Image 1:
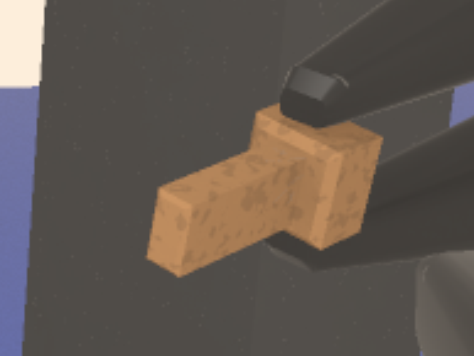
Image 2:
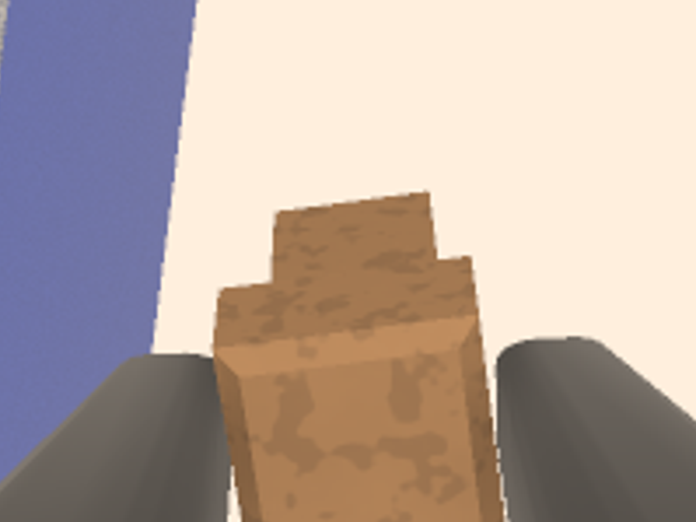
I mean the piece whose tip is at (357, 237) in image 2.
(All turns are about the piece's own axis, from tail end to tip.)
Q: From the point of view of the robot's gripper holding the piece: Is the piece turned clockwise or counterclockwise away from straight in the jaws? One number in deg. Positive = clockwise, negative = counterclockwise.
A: -6
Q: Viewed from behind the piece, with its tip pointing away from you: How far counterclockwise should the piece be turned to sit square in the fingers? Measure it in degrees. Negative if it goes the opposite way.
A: -6
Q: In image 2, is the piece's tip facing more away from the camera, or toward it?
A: away
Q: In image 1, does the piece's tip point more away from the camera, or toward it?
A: toward
